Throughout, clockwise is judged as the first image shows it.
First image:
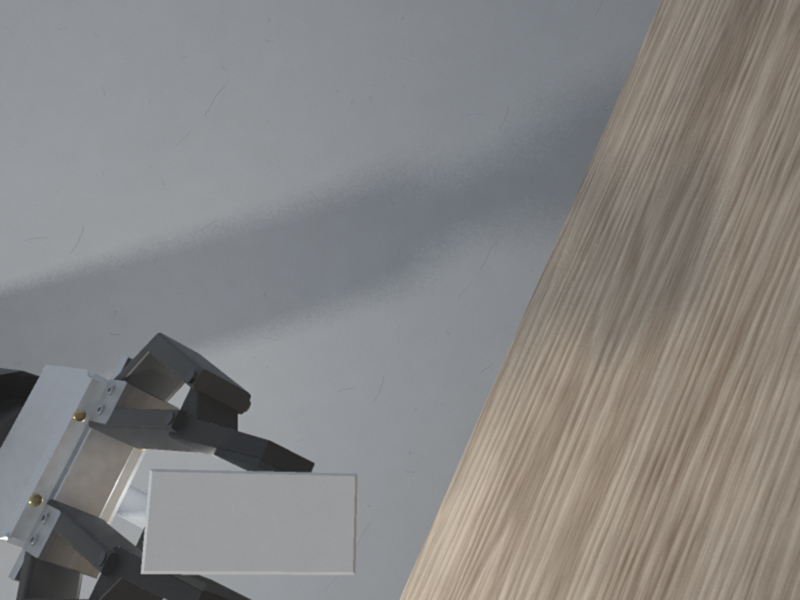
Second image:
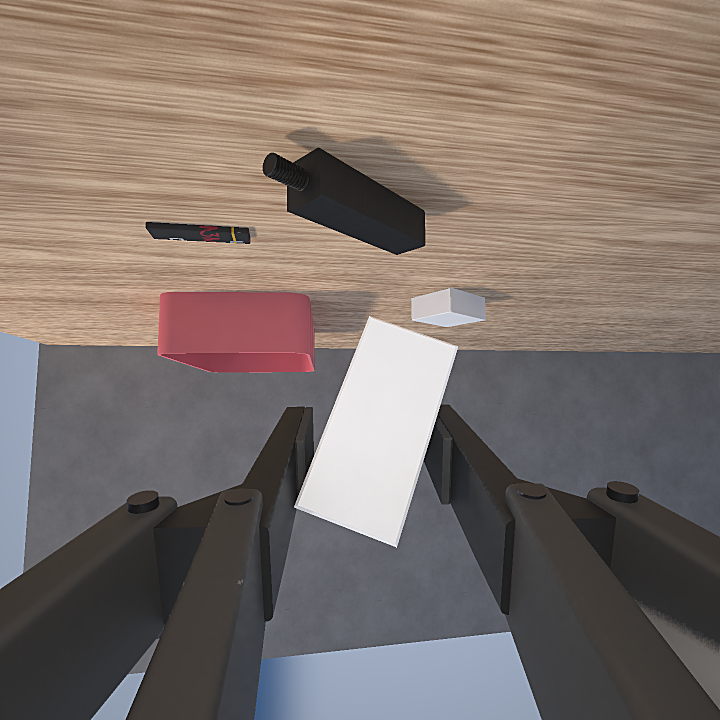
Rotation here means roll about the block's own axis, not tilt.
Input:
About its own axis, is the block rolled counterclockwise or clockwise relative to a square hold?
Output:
Counterclockwise
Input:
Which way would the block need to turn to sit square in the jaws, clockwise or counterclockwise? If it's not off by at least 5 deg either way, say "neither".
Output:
Clockwise
